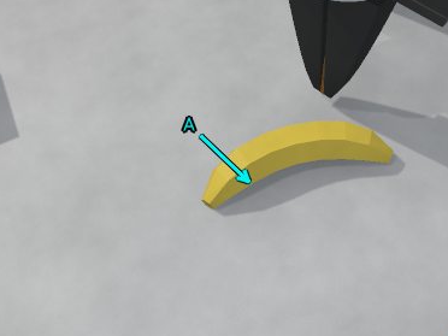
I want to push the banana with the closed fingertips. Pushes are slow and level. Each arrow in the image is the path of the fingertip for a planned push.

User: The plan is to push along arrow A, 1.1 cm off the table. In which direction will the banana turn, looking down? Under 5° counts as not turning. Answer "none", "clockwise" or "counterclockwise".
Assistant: counterclockwise
